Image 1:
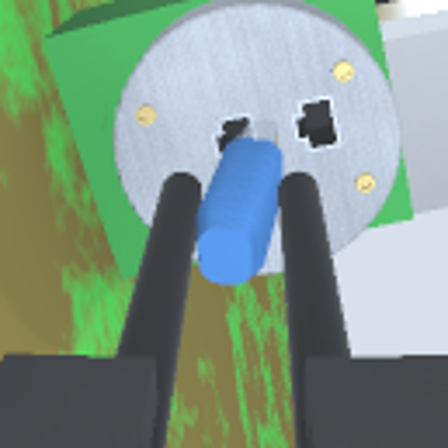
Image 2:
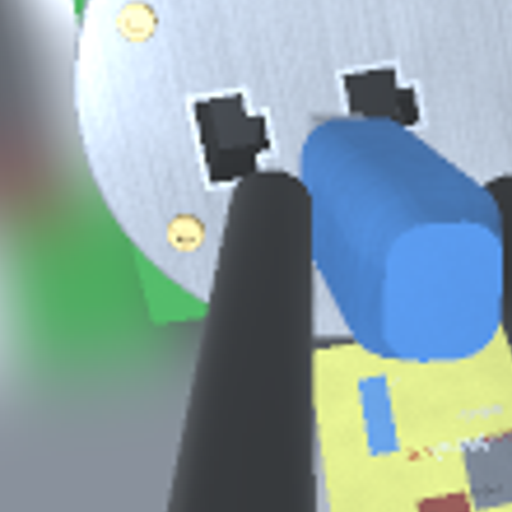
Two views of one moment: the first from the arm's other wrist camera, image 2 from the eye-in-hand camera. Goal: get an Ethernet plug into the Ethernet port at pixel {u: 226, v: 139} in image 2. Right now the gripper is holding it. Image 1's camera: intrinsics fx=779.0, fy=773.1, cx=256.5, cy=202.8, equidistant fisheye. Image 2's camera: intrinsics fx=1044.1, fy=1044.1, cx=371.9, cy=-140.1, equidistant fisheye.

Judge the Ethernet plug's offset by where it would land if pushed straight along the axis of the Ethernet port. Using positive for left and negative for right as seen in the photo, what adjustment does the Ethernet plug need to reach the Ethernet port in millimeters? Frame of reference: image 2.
+14.0 mm
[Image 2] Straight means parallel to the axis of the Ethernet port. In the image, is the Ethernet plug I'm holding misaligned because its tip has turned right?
No
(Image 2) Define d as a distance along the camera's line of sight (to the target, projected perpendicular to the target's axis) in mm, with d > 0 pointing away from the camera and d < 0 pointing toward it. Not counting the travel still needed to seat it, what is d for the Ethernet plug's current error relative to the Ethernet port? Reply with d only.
-2.3
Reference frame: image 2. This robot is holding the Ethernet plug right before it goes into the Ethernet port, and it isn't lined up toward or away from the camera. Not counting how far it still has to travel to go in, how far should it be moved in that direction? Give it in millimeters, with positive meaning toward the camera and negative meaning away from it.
-2.3 mm
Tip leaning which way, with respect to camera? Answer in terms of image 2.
Away from the camera.
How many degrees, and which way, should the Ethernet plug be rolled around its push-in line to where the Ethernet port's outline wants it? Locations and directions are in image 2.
13° counterclockwise.
